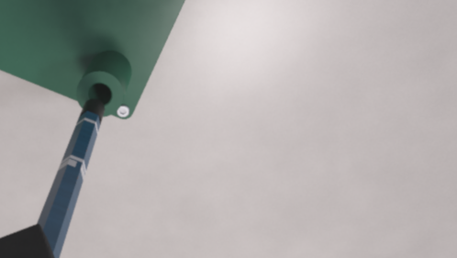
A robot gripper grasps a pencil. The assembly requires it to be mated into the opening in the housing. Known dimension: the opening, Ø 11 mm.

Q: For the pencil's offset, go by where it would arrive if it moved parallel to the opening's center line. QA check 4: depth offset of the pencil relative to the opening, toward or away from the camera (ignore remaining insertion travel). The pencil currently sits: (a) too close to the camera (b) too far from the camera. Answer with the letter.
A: b

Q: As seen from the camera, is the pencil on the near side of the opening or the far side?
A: far

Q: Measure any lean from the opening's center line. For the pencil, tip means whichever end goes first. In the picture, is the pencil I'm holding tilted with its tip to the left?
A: Yes

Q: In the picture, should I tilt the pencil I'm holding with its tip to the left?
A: No
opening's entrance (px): (99,94)
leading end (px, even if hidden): (94,107)
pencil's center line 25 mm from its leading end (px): (85,134)
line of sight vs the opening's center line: 24 degrees
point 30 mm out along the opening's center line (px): (86,123)
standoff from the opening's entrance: 8 mm
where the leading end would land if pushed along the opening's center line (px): (97,100)
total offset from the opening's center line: 3 mm
